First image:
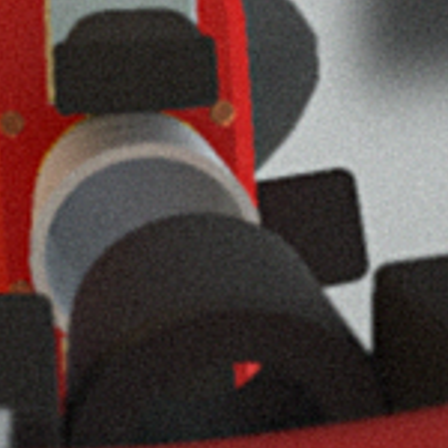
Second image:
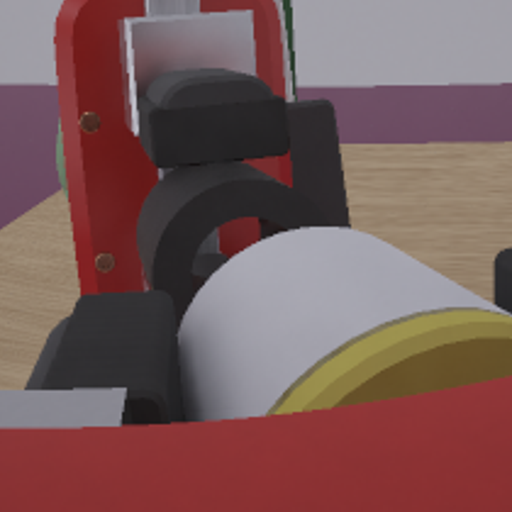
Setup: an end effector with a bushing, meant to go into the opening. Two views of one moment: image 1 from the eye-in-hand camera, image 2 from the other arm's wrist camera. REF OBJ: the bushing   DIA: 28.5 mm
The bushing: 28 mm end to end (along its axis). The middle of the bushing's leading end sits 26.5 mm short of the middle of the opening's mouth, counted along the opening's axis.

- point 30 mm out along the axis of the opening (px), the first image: [177, 342]
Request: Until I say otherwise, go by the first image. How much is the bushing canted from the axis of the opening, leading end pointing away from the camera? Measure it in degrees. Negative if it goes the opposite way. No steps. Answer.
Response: 1
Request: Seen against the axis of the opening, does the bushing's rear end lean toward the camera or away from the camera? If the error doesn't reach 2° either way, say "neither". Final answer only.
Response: neither
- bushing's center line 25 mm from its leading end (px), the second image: [217, 236]
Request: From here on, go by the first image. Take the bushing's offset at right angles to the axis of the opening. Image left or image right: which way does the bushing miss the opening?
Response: Image right
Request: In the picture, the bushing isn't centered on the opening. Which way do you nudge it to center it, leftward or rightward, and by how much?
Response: Leftward, 2 mm
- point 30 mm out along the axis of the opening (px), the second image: [248, 281]
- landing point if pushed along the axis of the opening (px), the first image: [167, 260]
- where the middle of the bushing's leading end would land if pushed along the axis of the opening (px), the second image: [305, 339]
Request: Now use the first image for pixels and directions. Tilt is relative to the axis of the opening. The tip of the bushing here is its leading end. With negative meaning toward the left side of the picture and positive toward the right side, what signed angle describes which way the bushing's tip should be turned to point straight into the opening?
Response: -2°
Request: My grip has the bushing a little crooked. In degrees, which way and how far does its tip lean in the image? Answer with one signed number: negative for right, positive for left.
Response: -2°
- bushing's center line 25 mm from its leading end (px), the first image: [228, 438]
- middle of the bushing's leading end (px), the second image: [249, 273]
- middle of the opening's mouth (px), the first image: [148, 257]
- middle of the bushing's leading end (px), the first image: [196, 333]
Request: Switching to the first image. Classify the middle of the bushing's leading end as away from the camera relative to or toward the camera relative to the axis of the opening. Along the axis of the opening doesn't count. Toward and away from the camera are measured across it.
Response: away
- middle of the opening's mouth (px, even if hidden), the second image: [312, 358]
